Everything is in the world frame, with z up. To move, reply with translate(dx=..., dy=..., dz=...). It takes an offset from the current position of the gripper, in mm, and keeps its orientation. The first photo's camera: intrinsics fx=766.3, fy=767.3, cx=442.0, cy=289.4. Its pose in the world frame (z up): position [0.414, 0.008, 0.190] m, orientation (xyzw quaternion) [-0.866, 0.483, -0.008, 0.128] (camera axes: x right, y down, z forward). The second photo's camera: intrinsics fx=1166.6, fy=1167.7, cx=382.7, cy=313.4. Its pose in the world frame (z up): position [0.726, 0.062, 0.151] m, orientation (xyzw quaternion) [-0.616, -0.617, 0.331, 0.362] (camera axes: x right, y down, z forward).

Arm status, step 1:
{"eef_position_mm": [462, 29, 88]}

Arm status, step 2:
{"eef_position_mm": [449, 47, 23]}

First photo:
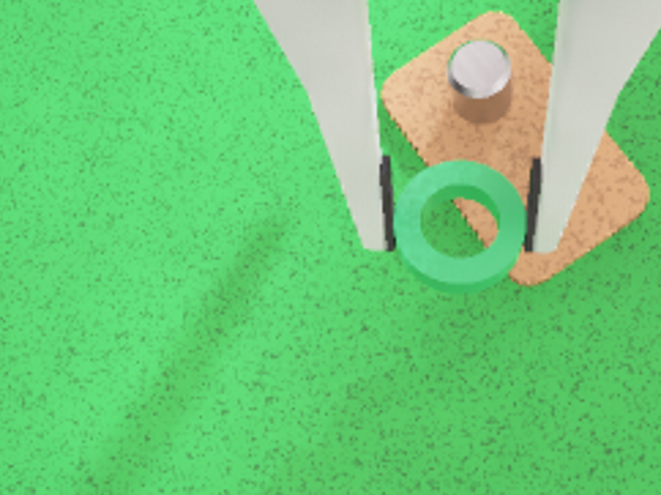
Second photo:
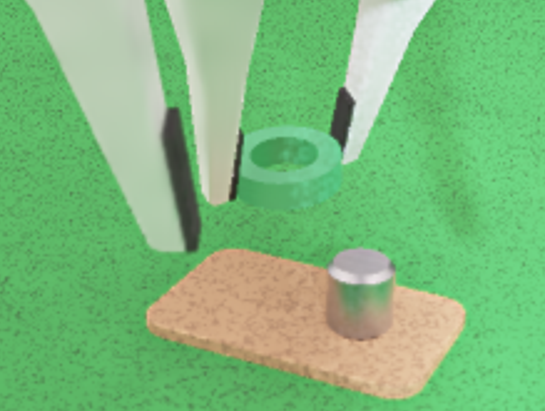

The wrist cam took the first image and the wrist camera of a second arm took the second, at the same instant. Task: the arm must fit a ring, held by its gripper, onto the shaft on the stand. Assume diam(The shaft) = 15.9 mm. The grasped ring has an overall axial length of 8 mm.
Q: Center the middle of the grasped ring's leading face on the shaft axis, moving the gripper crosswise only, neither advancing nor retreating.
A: translate(dx=39, dy=19, dz=0)
